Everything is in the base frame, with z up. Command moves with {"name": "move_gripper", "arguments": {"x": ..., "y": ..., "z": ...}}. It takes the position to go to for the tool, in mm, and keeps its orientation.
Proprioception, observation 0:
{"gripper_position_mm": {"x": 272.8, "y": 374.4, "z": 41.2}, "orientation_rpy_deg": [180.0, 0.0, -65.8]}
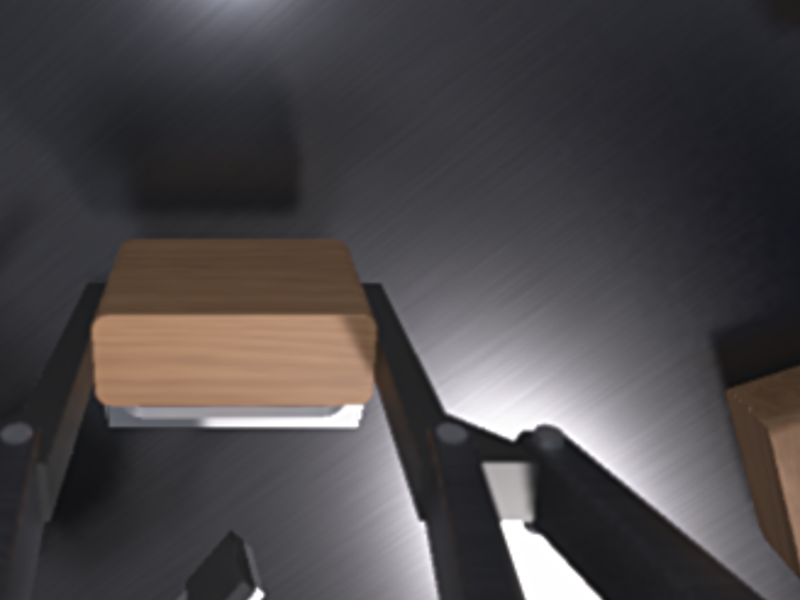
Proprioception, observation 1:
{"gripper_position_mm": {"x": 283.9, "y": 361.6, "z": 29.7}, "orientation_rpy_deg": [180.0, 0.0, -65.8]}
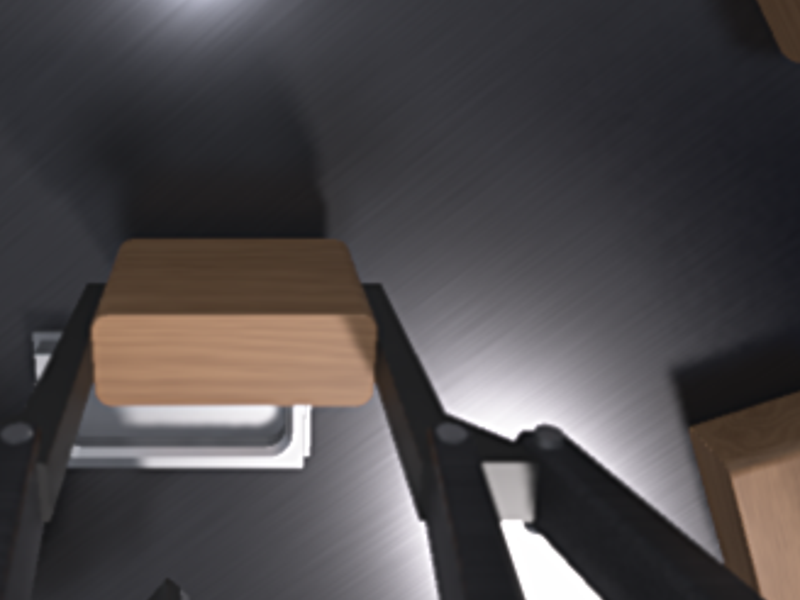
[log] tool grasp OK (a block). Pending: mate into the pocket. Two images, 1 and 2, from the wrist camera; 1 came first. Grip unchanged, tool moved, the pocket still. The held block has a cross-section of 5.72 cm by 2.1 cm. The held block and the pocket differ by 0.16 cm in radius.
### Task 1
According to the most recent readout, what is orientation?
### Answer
[180.0, 0.0, -65.8]
